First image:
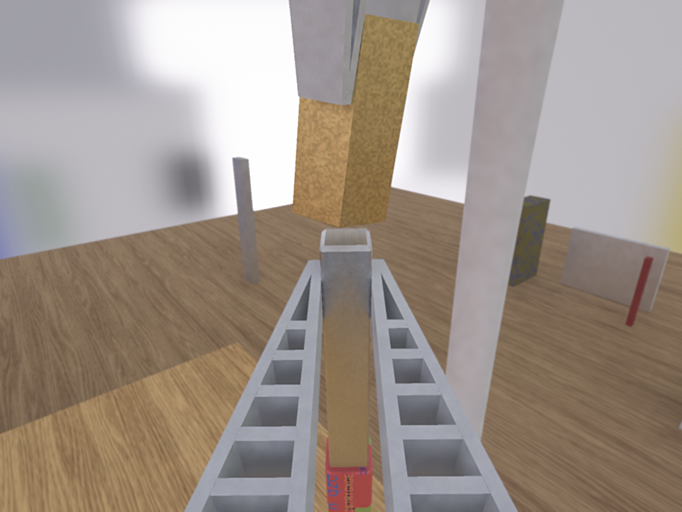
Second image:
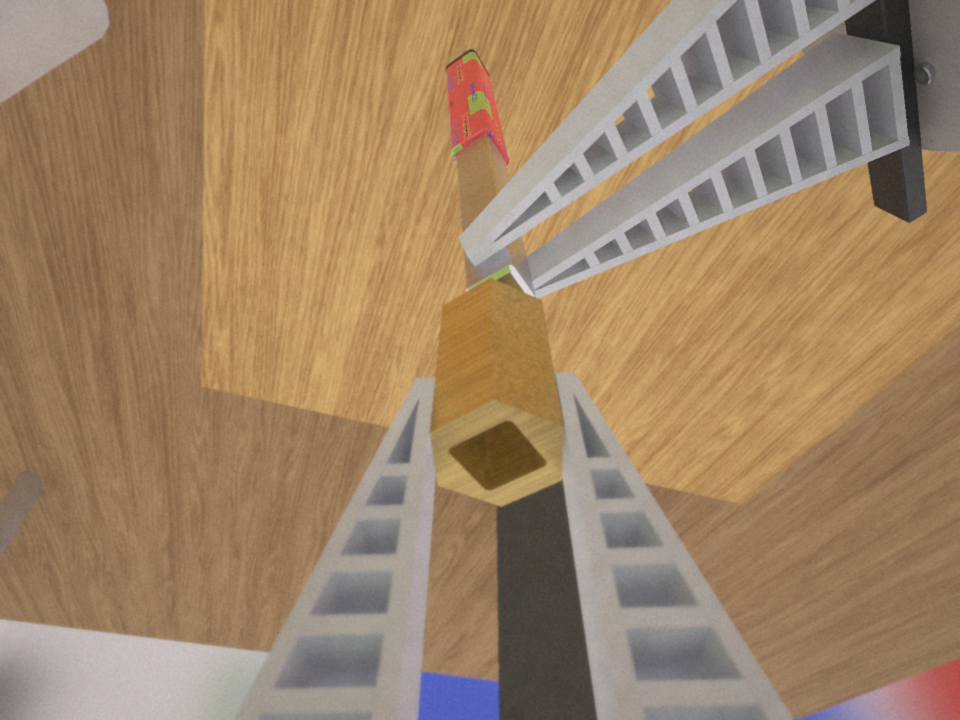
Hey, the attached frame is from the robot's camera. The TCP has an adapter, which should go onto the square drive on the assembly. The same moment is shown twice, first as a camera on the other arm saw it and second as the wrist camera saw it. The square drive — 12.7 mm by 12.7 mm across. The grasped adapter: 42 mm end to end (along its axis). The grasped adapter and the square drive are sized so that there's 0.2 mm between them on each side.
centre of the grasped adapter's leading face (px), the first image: (338, 208)
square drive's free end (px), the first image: (345, 236)
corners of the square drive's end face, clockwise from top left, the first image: (325, 228), (365, 228), (368, 245), (323, 245)
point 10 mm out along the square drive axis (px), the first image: (345, 198)
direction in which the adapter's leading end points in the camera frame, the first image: [-0.11, 0.89, 0.45]
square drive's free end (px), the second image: (502, 297)
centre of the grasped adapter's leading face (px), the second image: (493, 326)
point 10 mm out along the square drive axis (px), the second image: (506, 324)
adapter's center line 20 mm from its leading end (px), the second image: (495, 379)
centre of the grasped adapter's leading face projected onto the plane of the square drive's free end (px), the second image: (491, 310)
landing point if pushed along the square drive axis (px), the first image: (338, 230)
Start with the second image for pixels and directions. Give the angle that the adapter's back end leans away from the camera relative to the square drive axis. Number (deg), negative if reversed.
-7
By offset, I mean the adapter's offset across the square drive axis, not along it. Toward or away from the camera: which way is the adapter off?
Away from the camera
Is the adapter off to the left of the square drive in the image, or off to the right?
It's off to the left.
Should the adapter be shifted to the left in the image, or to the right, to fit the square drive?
It should be shifted to the right.
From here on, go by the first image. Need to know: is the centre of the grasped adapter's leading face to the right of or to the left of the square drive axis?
left
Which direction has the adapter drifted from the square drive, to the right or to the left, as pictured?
It has drifted to the left.
